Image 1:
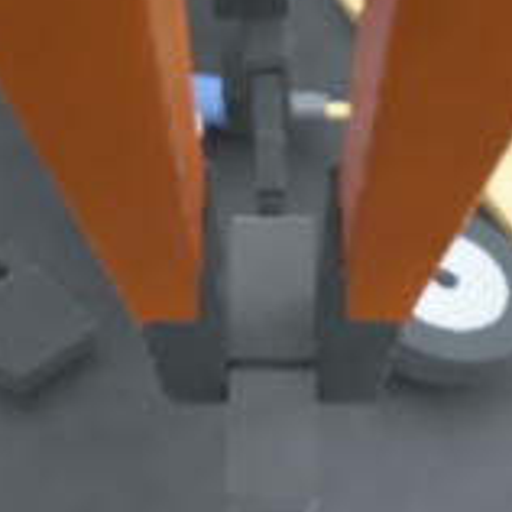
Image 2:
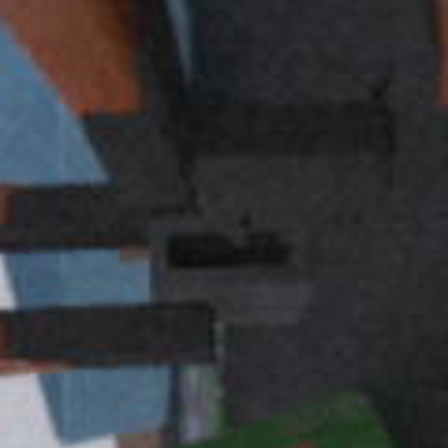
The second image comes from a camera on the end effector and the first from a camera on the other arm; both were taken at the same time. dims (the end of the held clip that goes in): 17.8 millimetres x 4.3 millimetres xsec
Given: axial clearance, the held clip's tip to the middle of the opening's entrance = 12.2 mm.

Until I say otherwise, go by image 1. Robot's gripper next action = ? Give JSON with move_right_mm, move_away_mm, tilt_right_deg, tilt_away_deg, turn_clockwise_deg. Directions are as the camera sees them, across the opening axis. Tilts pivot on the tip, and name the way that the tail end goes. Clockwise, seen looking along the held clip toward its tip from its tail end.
{"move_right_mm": 0.1, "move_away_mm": -7.7, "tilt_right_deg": 2, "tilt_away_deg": 4, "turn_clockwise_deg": -1}

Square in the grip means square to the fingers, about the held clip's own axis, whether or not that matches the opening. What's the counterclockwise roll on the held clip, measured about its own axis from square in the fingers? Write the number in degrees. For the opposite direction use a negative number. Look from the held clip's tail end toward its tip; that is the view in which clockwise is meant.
0
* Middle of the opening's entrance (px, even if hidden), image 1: [272, 261]
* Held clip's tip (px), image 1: [271, 216]
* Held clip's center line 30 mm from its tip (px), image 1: [265, 46]
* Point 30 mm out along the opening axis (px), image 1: [272, 86]
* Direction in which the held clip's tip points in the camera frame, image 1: [0.03, 0.96, -0.29]
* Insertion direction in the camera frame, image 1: [0.00, 0.93, -0.36]
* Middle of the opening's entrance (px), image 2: [232, 249]
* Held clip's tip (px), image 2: [291, 229]
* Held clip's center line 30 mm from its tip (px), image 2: [290, 161]
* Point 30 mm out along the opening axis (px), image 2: [238, 197]
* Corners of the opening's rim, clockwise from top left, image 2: [166, 233], [296, 230], [297, 266], [167, 269]
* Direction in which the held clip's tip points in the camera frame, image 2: [0.00, 0.26, 0.97]
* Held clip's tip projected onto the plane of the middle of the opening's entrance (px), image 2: [285, 247]
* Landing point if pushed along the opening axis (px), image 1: [271, 287]

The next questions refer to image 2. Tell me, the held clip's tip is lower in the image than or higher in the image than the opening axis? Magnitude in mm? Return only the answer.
0 mm
